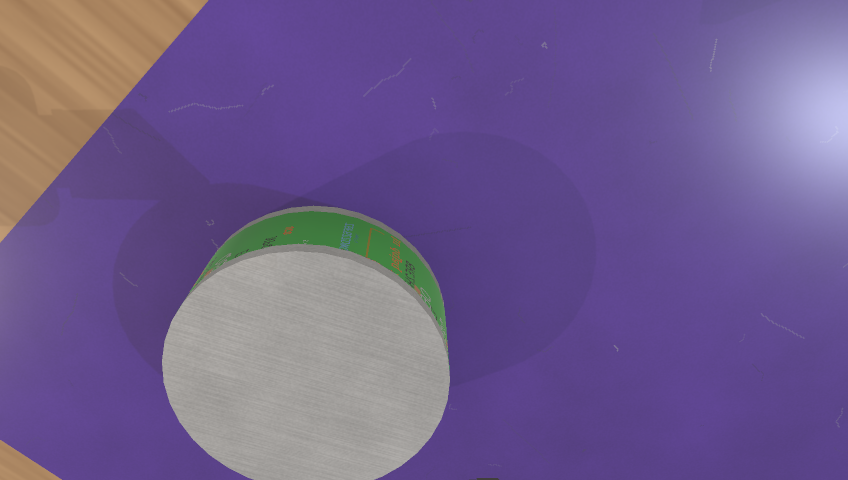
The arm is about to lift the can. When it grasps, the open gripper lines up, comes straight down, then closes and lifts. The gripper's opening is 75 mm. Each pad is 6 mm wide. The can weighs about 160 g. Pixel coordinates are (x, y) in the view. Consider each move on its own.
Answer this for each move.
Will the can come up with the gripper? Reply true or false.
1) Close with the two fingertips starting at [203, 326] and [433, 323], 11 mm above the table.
false
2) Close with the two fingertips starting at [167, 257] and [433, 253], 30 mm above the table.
false
